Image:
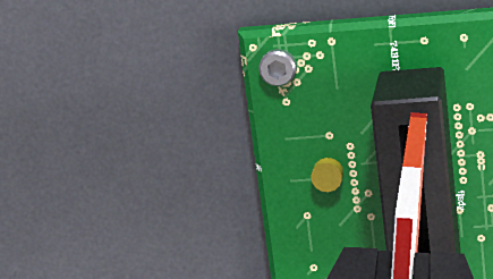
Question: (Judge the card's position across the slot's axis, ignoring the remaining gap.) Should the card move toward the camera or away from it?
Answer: away

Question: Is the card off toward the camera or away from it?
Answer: toward

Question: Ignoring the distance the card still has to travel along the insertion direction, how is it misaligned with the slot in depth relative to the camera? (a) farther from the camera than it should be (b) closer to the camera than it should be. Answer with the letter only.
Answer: b

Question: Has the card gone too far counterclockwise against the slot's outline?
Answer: No
